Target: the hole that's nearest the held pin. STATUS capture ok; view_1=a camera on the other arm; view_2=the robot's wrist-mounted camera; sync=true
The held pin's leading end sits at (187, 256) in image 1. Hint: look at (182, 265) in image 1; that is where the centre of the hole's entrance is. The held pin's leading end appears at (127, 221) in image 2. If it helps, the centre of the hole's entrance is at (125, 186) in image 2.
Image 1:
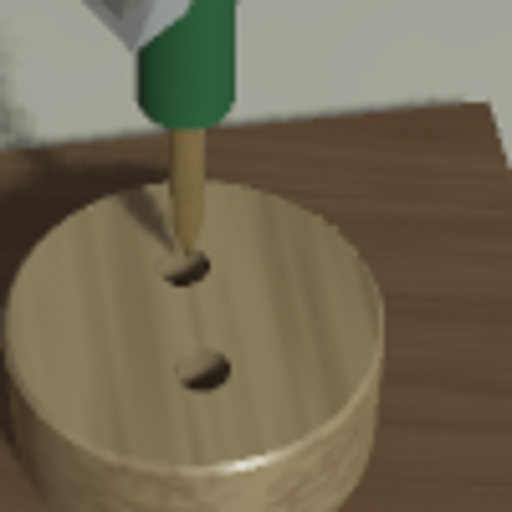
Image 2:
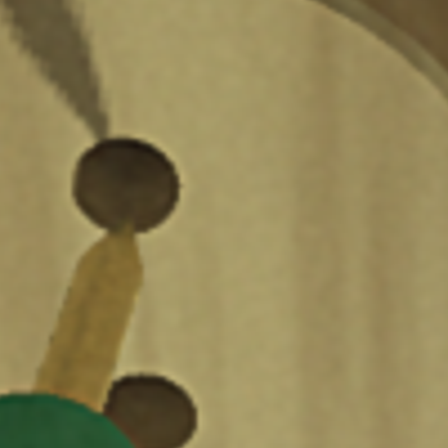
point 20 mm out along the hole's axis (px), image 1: (180, 158)
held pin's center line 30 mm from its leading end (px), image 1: (185, 86)
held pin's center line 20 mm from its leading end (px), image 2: (68, 394)
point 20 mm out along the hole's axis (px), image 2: (66, 355)
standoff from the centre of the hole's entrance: 2.8 mm
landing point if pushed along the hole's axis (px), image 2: (135, 198)
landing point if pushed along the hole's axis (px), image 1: (187, 270)

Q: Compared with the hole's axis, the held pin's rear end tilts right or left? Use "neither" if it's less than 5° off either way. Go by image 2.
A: neither

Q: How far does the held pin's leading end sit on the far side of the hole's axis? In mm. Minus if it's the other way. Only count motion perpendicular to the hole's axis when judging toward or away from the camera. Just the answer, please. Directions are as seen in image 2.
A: 0.6

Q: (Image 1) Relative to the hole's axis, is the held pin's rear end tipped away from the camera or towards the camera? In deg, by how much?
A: 0°
